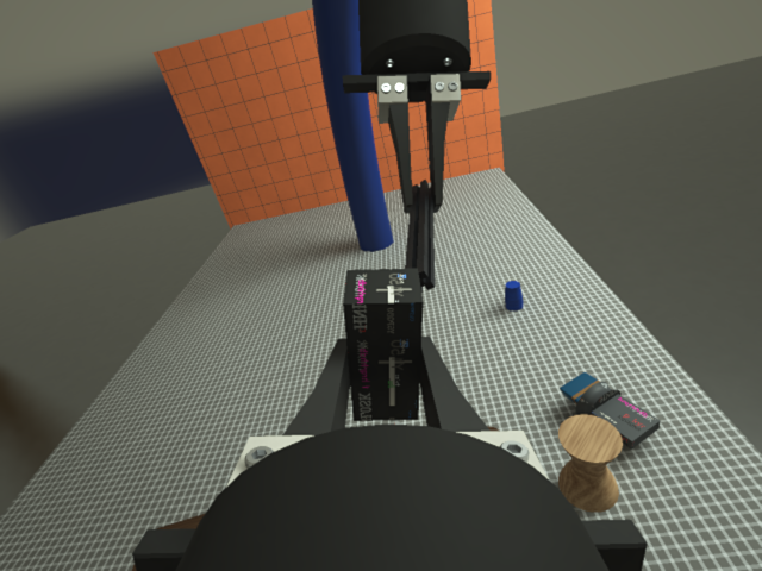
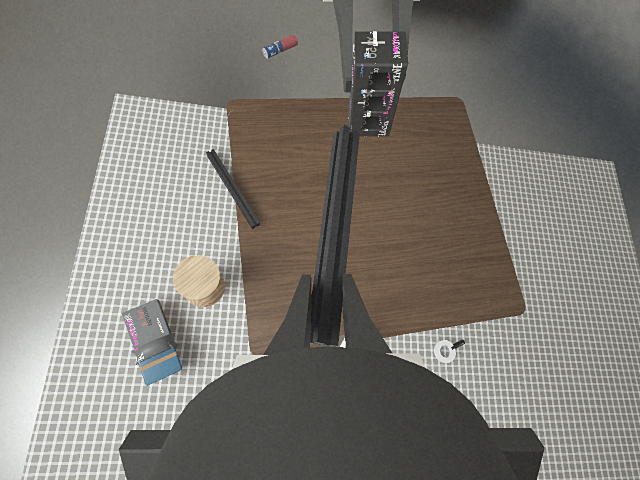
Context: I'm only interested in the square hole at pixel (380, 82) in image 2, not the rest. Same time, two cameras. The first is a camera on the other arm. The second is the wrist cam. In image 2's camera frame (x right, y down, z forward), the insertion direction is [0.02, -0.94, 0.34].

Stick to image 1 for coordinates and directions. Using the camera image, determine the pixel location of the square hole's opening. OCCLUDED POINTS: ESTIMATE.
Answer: (380, 293)
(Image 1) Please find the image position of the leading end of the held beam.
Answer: (419, 283)
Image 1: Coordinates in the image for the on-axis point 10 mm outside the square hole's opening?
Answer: (379, 279)
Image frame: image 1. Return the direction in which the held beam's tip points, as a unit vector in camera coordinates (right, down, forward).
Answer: [-0.09, 0.57, -0.81]
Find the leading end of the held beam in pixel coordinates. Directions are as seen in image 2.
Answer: (346, 133)
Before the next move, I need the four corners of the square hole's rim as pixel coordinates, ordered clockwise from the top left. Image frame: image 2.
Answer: (370, 73), (394, 73), (390, 91), (368, 91)
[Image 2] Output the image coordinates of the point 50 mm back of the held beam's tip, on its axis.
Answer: (336, 219)
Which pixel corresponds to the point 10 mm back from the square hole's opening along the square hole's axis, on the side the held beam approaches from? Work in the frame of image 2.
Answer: (381, 98)
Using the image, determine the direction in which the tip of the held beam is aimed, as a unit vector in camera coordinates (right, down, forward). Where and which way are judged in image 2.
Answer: [0.12, -0.92, 0.37]
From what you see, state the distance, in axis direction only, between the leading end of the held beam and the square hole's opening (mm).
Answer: 23.2 mm
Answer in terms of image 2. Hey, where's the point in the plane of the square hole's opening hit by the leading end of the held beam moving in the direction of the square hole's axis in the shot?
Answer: (346, 98)
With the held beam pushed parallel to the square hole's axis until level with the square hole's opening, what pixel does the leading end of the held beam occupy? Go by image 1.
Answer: (424, 315)
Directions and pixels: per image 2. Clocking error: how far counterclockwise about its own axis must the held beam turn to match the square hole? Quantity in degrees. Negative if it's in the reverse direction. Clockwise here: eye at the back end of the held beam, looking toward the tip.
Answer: 31
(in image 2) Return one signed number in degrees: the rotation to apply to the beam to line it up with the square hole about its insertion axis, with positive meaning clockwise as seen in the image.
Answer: -31
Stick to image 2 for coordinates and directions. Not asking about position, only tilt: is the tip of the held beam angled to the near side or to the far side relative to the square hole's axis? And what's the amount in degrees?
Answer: Far side, 2°
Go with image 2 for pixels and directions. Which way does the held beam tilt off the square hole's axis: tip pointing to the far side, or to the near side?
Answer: Far side
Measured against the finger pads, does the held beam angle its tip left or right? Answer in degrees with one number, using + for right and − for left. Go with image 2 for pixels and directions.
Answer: 8
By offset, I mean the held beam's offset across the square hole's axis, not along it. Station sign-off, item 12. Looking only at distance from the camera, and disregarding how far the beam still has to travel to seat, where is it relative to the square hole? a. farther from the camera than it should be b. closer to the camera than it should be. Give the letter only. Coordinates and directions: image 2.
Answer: a
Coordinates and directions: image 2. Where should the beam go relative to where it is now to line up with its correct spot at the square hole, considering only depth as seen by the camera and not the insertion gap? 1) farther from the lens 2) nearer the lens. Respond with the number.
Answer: 2
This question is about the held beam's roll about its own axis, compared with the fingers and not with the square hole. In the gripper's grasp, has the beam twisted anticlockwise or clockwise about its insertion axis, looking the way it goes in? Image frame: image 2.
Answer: Clockwise
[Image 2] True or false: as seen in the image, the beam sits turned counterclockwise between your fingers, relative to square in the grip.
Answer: False
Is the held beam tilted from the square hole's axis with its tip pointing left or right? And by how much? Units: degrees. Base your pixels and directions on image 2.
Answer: Right, 6°
